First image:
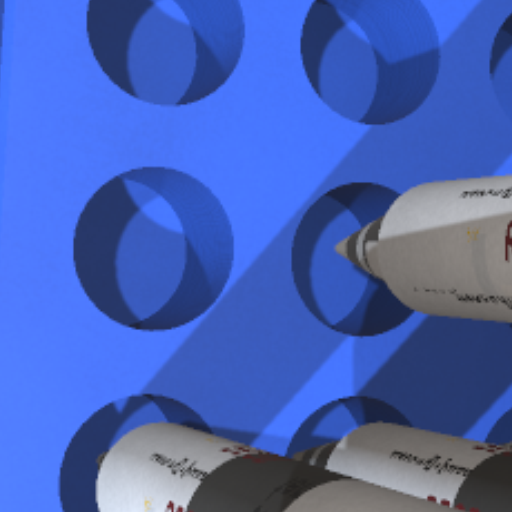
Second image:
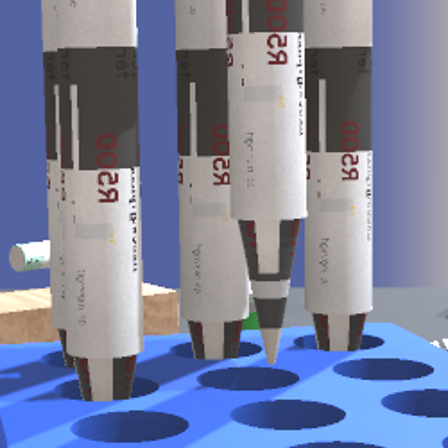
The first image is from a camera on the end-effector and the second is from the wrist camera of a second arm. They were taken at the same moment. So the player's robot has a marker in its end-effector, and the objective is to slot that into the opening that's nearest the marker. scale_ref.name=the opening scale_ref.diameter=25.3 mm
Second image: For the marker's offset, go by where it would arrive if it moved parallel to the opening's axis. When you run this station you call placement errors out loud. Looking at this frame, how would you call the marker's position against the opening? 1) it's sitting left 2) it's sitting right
2
